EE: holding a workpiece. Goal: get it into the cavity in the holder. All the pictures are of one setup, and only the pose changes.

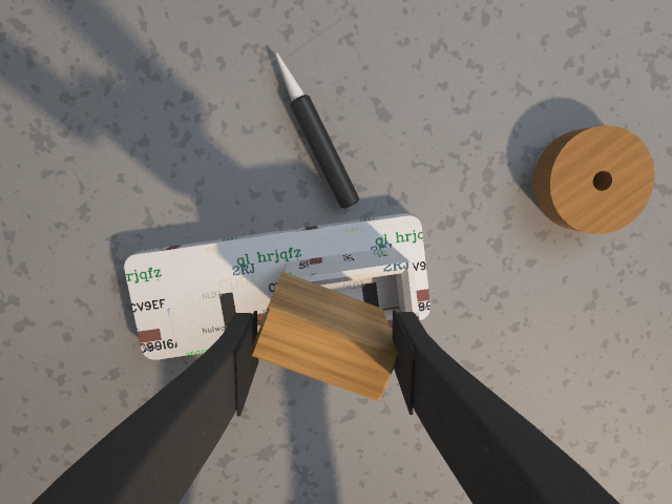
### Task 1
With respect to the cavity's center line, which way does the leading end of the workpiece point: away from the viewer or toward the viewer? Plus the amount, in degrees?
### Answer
0 degrees

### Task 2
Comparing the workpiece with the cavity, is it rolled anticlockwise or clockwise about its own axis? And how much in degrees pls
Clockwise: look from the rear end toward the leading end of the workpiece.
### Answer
Clockwise, 29 degrees
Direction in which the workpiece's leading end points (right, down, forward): [-0.02, -0.17, 0.99]
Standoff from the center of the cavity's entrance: 3.1 mm

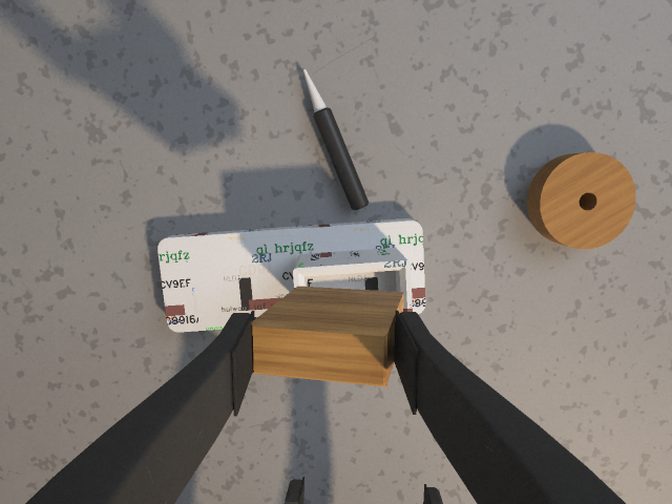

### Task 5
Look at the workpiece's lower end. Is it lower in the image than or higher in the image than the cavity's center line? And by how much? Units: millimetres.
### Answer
Higher, 2.2 mm

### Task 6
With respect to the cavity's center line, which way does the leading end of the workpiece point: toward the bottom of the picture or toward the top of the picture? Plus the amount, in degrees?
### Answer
Up, 1 degree

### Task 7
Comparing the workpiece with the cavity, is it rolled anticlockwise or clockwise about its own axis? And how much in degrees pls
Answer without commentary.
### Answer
Clockwise, 4 degrees
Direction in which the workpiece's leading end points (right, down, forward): [0.23, -0.17, 0.96]

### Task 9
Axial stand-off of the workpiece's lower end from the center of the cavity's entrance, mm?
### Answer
Can't tell exactly from nearly end-on: probably 16 to 36 mm. A side view would settle it.

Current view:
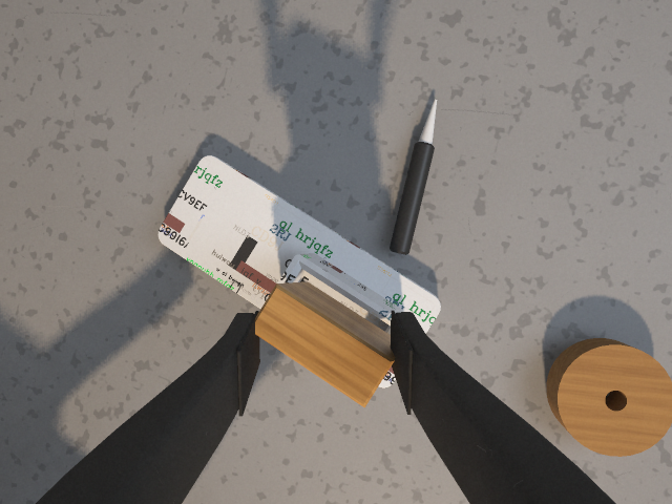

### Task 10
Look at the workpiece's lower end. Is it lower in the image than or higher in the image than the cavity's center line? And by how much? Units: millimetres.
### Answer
Lower, 2.5 mm

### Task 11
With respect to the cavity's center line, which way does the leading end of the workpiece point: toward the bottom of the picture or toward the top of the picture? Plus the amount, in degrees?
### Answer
Down, 3 degrees

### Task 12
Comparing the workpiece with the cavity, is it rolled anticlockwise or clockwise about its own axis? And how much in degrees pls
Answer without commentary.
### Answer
Anticlockwise, 1 degree
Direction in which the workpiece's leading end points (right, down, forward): [0.14, 0.05, 0.99]

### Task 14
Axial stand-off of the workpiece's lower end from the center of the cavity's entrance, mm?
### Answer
Can't tell exactly from nearly end-on: probably 0 to 14 mm. A side view would settle it.

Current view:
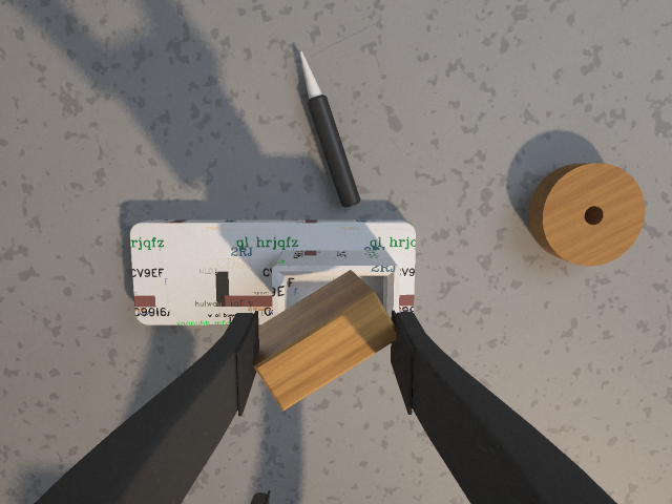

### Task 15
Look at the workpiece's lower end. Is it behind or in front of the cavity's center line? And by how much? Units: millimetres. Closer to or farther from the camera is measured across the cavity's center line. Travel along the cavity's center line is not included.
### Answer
Behind, 1.7 mm

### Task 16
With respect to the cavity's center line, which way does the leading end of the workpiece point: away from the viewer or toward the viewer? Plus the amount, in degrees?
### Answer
Away, 4 degrees

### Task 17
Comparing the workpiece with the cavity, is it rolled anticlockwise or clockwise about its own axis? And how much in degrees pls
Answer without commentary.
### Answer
Anticlockwise, 31 degrees
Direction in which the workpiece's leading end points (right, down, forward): [-0.12, -0.10, 0.99]
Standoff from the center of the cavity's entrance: 13.1 mm

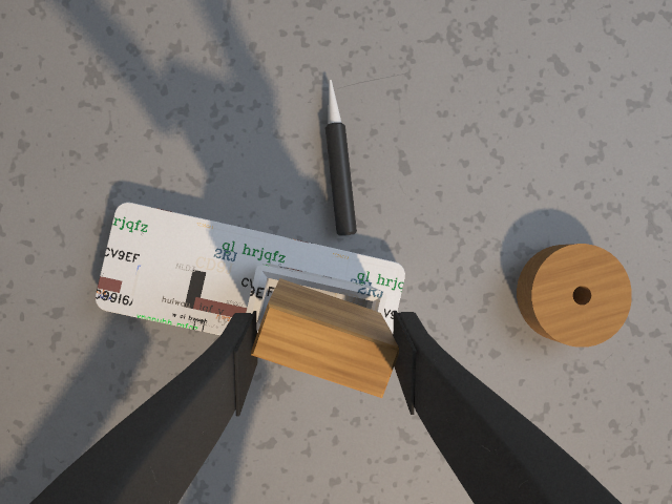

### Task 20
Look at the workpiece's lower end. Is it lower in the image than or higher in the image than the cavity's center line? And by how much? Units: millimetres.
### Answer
Lower, 0.3 mm

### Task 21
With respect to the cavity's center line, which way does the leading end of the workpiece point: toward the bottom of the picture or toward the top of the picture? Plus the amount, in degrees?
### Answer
Up, 6 degrees

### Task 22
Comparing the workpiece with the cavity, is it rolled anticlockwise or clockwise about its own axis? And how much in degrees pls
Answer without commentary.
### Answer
Clockwise, 7 degrees
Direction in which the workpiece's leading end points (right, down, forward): [-0.04, -0.10, 0.99]

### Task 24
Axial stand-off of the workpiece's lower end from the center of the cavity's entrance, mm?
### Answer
Can't tell exactly from nearly end-on: probably 0 to 11 mm. A side view would settle it.

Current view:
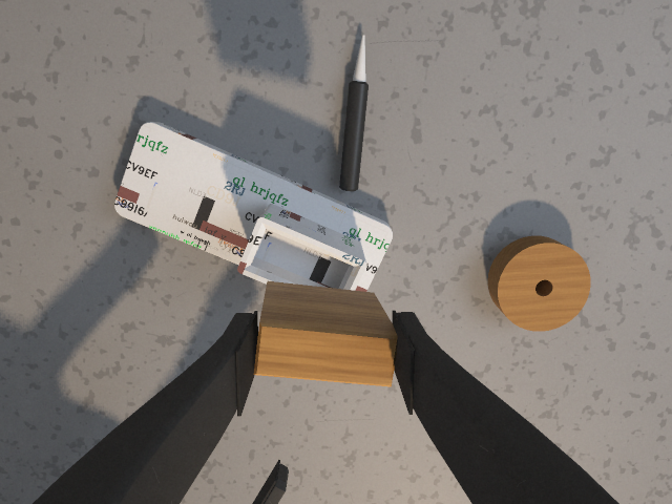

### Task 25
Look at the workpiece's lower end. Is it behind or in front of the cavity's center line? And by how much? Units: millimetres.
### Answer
Behind, 3.7 mm

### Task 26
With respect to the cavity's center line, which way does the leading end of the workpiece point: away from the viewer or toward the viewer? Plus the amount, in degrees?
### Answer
Away, 4 degrees

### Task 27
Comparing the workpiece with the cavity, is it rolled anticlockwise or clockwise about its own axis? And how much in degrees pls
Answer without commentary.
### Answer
Anticlockwise, 16 degrees
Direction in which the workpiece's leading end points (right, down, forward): [-0.09, -0.19, 0.98]
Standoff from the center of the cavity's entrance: 29.0 mm
